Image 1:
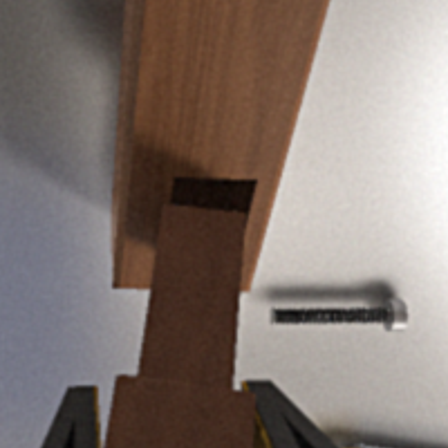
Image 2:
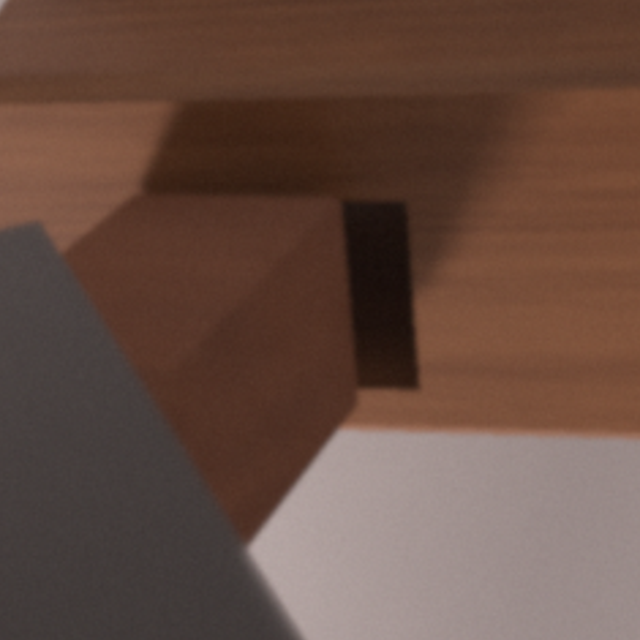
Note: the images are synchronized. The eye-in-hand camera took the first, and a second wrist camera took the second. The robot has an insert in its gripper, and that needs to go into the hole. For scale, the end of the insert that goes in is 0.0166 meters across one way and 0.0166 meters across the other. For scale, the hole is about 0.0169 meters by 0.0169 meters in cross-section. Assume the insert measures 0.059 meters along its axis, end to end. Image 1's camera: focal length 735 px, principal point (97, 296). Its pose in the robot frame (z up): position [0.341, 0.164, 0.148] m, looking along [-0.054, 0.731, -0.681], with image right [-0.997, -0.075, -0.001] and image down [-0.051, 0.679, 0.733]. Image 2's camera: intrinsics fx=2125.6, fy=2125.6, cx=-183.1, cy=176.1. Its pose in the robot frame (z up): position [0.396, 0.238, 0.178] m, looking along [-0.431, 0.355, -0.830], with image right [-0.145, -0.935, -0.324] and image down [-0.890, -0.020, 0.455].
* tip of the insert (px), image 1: (200, 232)
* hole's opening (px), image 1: (209, 210)
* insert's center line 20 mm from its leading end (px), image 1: (191, 312)
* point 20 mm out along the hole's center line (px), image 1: (220, 279)
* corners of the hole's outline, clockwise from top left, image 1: (174, 176), (258, 179), (242, 241), (165, 239)
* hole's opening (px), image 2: (303, 296)
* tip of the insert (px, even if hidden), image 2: (246, 295)
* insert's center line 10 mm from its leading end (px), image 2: (200, 342)
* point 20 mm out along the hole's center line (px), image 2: (264, 438)
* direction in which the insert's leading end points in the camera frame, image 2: [0.50, -0.30, 0.81]
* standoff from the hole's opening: 2.7 mm
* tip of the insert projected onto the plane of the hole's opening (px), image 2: (252, 278)
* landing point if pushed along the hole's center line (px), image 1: (199, 224)

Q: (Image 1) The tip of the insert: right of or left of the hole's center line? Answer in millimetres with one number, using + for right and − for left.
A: -2.6

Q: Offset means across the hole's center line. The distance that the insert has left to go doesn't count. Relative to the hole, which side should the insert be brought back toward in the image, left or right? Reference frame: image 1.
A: Right

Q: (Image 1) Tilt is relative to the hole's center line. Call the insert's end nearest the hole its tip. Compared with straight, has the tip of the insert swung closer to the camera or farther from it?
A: closer

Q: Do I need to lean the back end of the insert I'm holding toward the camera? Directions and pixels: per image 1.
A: Yes.

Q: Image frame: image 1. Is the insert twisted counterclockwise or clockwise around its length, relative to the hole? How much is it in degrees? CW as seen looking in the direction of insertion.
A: counterclockwise, 2°

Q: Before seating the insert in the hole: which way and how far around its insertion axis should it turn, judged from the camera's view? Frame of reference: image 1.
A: clockwise 2°

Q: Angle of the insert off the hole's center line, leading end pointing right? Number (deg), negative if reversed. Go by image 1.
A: 11

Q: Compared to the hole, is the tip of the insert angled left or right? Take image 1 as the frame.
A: Right.

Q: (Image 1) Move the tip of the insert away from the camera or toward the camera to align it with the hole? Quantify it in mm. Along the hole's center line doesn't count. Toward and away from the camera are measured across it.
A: toward, 3.3 mm

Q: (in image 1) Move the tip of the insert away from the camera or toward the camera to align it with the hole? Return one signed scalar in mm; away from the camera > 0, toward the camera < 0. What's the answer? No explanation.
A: -3.3
